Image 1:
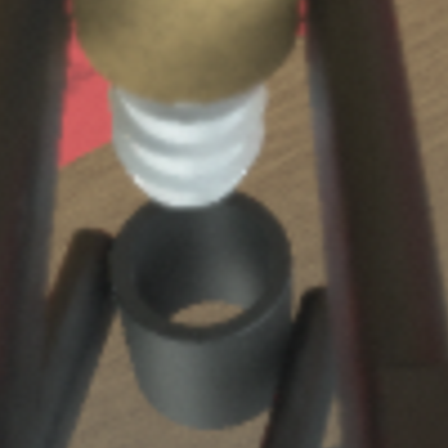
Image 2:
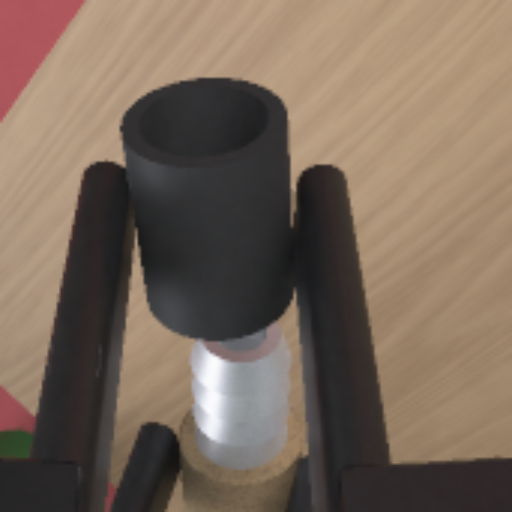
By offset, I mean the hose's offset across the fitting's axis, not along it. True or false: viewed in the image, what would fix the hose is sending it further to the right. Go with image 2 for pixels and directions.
True
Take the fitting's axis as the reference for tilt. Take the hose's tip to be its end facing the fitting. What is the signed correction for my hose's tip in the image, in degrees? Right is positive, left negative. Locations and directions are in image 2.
-3°
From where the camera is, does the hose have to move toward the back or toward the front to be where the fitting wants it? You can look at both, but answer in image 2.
back
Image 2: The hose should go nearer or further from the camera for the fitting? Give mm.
Further, 5.0 mm.
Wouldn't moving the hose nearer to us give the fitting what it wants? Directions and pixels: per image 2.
No
